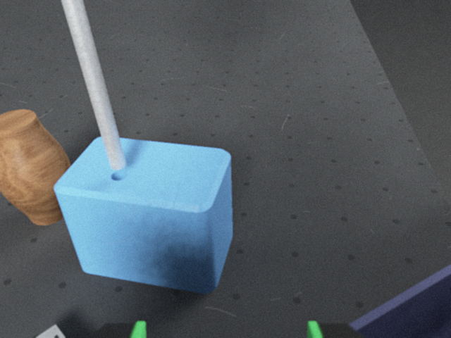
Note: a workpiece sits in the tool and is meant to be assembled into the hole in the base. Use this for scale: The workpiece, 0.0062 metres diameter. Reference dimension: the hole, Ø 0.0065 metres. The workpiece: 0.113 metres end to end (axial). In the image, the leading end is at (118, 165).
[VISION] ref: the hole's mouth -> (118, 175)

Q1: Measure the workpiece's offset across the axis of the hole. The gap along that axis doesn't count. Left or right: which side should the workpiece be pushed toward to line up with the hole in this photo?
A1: left
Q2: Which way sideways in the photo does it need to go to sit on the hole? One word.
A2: left
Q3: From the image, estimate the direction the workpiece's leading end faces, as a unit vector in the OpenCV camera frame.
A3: [0.07, 0.80, 0.60]
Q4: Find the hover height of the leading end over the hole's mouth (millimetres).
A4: 5.9
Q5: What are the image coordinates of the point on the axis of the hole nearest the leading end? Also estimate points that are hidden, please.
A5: (116, 164)
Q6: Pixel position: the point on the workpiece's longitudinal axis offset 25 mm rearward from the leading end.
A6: (102, 109)
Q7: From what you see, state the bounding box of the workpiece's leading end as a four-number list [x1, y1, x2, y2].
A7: [110, 160, 126, 169]
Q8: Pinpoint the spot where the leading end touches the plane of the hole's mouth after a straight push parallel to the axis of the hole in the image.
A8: (121, 176)
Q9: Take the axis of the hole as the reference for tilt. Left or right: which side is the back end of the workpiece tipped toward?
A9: Left
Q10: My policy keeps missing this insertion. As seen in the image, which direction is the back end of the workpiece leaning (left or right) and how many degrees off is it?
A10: Left, 2 degrees
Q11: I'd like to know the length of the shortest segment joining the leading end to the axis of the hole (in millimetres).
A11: 1.3
